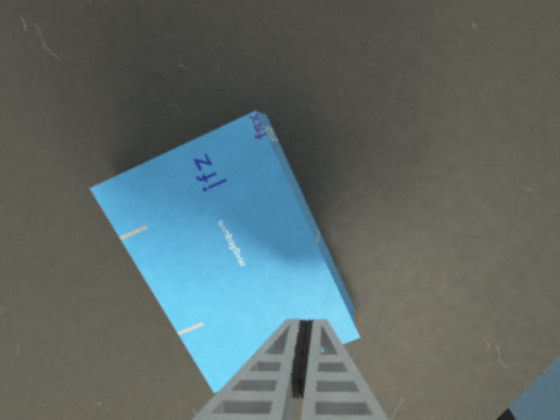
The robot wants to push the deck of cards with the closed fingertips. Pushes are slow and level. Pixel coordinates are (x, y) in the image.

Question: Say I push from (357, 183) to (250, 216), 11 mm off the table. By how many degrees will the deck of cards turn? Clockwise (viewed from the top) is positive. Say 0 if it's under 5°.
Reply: -19
